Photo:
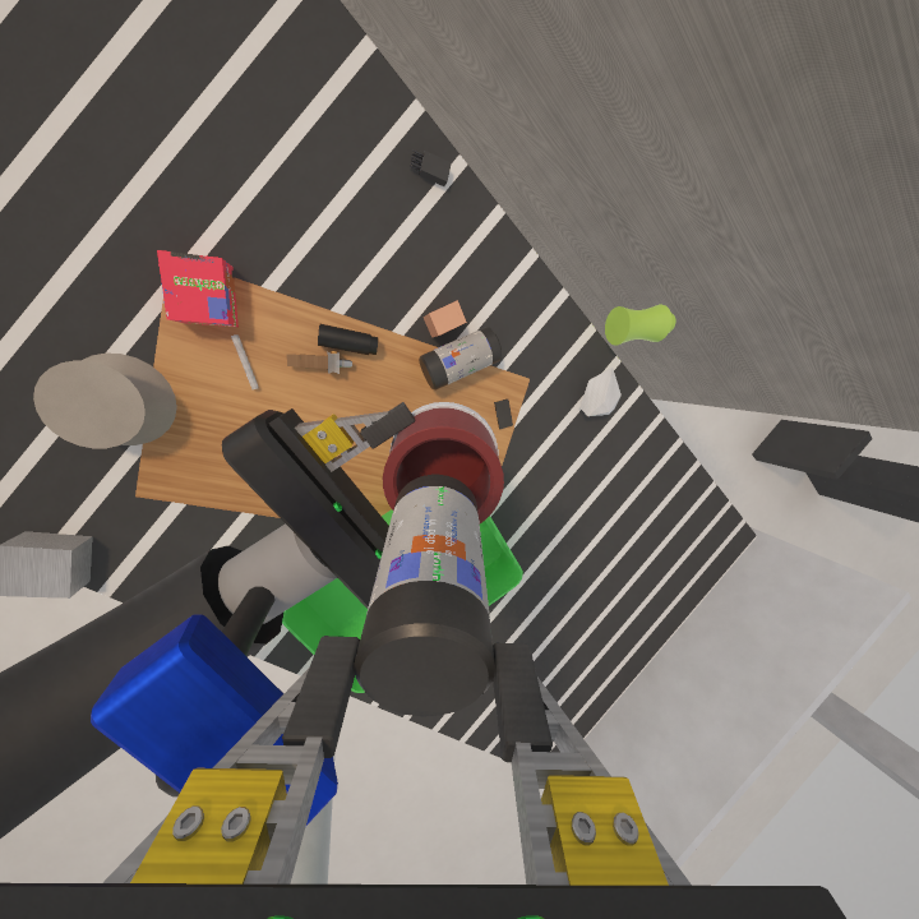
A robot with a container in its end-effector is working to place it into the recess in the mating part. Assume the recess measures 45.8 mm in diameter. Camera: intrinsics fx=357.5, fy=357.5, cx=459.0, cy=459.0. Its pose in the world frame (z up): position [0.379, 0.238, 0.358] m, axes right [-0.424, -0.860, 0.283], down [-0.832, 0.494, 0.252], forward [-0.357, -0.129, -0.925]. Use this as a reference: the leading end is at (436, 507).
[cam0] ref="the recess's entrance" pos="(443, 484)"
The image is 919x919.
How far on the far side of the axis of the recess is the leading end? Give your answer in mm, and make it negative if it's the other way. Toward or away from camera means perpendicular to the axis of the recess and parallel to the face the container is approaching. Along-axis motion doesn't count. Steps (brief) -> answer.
Leading end at (436, 507), recess at (443, 484)
Gap along the axis ≈ 8.8 mm
Pushed straight in, it lands at (437, 498)
Its miss has a component of 14.0 px further from the camera
Scale that way ≈ 1.81 px/mm
Offset = 14.0 / 1.81 = 7.7 mm
So: 7.7
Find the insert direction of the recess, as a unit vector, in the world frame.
[0.01, -0.29, -0.96]
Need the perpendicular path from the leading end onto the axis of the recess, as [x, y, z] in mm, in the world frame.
[5.5, -5.8, 1.8]
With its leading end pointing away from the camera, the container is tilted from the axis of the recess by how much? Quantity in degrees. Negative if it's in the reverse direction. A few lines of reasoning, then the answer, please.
If it were straight, the container would be seen about 31° from end-on
It's seen about 34° from end-on
Its tail end leans 34 - 31 = 3° further from the camera, so its leading end points nearer to the camera
So: -3
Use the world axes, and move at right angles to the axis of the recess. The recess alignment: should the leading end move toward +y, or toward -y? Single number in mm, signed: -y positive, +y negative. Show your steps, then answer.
Move to the right ≈ 2.7 mm, along [-0.49, -0.84, 0.25]
Move further from the camera ≈ -7.7 mm, along [-0.87, 0.46, -0.15]
y: 2.7 × -0.84 + -7.7 × 0.46 = -5.8 mm
So: 5.8
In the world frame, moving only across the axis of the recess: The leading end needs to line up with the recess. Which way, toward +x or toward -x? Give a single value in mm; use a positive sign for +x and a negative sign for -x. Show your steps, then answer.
Move to the right ≈ 2.7 mm, along [-0.49, -0.84, 0.25]
Move further from the camera ≈ -7.7 mm, along [-0.87, 0.46, -0.15]
x: 2.7 × -0.49 + -7.7 × -0.87 = 5.4 mm
So: 5.4
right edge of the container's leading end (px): (472, 509)
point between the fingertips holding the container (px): (426, 648)
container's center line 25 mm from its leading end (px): (434, 542)
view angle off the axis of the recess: 27 degrees
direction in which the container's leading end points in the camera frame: [-0.02, -0.44, 0.90]
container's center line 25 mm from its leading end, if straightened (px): (434, 540)
